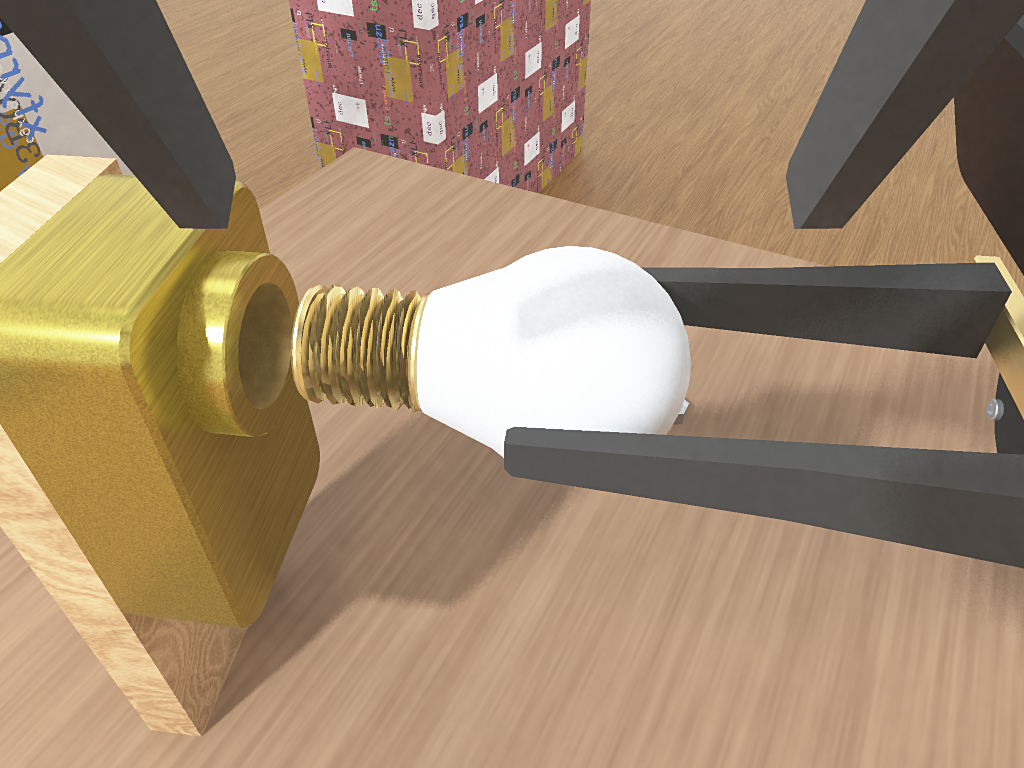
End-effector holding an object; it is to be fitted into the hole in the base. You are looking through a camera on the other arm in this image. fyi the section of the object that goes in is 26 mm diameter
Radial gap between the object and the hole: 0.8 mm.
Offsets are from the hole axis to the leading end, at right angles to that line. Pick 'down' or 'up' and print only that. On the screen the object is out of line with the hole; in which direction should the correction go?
down

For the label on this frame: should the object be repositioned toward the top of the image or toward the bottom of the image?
Bottom

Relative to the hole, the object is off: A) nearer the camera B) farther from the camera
A

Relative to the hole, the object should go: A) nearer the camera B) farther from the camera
B

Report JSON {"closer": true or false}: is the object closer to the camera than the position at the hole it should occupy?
{"closer": true}
